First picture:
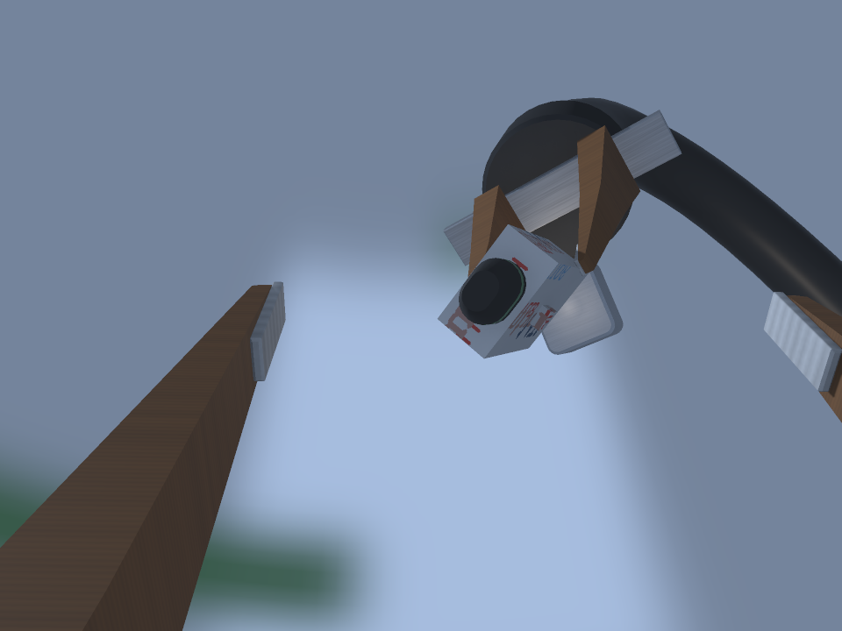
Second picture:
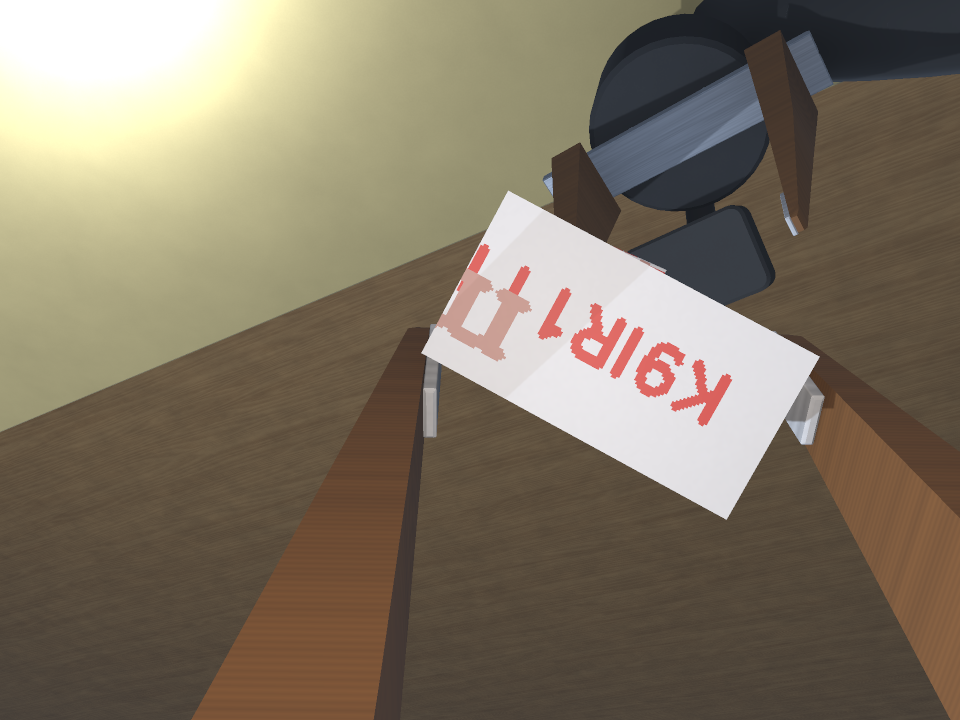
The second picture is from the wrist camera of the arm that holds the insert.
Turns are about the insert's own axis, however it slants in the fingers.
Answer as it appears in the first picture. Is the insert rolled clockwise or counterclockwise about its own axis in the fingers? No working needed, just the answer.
counterclockwise
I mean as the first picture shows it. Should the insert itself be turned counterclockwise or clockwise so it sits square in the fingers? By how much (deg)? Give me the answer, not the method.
clockwise, 27 deg
